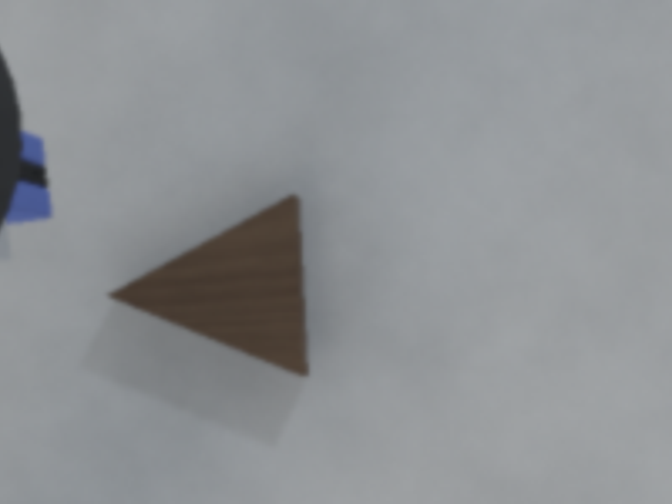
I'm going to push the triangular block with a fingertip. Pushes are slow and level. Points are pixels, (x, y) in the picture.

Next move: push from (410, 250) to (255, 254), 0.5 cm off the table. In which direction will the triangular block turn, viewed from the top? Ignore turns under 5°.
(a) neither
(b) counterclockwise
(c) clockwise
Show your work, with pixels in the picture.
In the picture, it goes mostly left.
The center of mass is at (237, 289).
The push's line passes above the center of mass.
Pushing left, above the center of mass, turns it counterclockwise.
Answer: b
